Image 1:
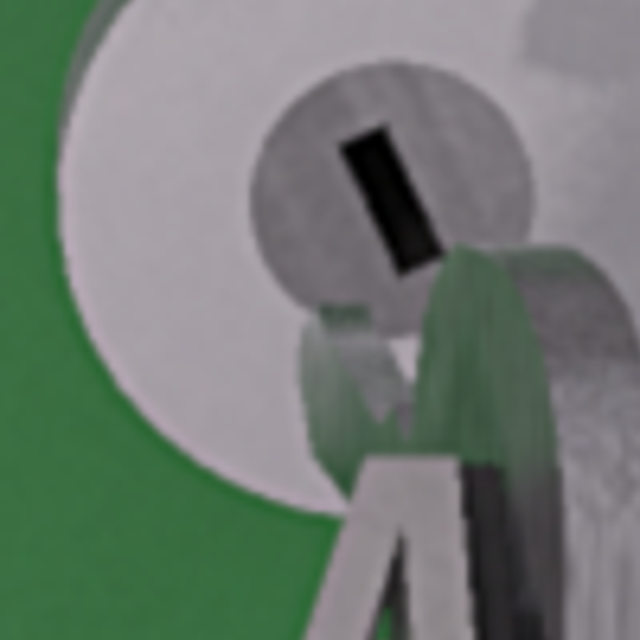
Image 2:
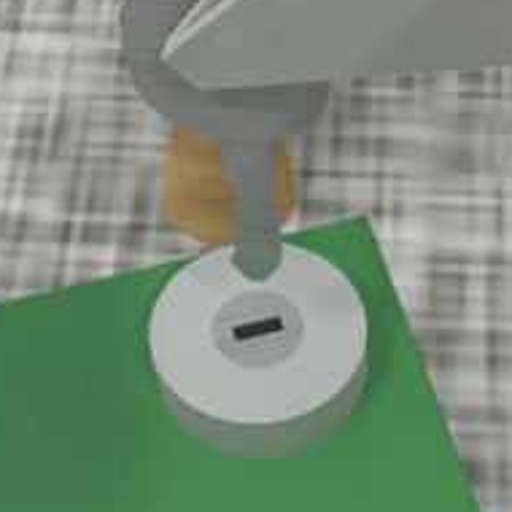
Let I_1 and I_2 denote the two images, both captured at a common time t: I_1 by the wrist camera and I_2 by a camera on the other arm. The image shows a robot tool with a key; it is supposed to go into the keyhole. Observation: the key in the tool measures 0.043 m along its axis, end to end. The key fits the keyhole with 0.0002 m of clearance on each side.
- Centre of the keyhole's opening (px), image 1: (391, 200)
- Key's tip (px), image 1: (324, 358)
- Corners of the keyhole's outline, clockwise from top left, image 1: (335, 144), (385, 122), (447, 256), (398, 278)
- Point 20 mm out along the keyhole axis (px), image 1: (439, 322)
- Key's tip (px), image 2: (257, 274)
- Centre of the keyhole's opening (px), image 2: (258, 329)
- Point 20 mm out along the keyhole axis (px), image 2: (247, 235)
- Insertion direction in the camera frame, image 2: [0.00, 0.47, 0.88]
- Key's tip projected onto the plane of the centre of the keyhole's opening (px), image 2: (266, 357)
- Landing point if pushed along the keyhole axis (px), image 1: (292, 243)

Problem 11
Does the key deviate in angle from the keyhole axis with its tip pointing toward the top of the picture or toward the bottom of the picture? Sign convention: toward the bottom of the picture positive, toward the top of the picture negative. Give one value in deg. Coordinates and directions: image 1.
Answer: +2.9

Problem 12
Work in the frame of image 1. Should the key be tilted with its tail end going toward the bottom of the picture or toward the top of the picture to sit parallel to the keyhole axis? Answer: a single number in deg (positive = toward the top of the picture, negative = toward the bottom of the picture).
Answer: -2.9

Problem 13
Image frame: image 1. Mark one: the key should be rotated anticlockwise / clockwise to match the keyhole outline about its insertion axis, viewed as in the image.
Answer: anticlockwise

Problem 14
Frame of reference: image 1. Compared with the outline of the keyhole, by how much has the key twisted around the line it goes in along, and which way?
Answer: Clockwise, 26.3°.

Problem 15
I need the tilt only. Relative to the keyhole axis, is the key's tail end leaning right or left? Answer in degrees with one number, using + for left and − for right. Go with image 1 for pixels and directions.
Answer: -6.8

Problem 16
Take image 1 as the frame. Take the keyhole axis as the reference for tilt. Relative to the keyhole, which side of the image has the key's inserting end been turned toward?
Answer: Left

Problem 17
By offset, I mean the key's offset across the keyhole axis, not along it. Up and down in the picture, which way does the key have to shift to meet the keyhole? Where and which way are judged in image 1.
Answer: Up

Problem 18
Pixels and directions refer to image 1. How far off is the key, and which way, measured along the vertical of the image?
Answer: 1.9 mm toward the bottom

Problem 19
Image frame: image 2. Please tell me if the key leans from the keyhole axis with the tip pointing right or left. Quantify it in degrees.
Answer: 0.9° right
